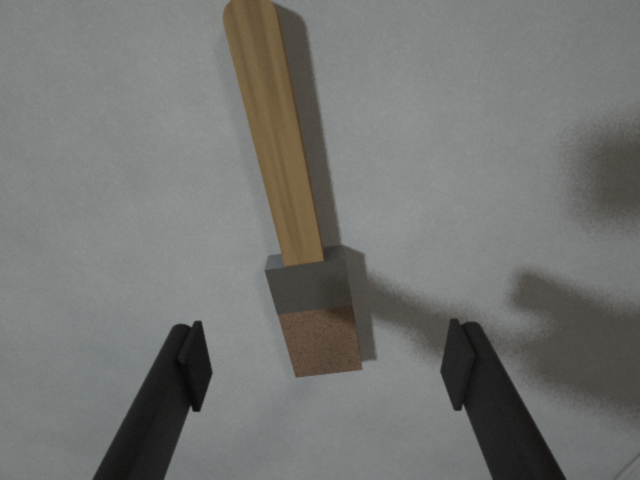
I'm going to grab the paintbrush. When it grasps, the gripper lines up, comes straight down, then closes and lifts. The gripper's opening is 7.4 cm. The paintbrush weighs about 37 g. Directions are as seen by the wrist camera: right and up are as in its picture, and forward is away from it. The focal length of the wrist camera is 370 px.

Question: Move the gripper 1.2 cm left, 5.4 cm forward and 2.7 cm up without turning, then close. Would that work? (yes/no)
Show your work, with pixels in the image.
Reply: Open fingertips: (217, 253) and (378, 252)
Their height above the table: 0.7 cm
Way in: clear.
The fingers overlap it by 0.6 cm from their tips.
Width at the pads: 3.7 cm
Once gripped, the pads press on it head-on.
Weight: about 37 g
Center of mass: (303, 252), 0.2 cm horizontally from the middle of where it's gripped
The pads can hold that.
Answer: yes
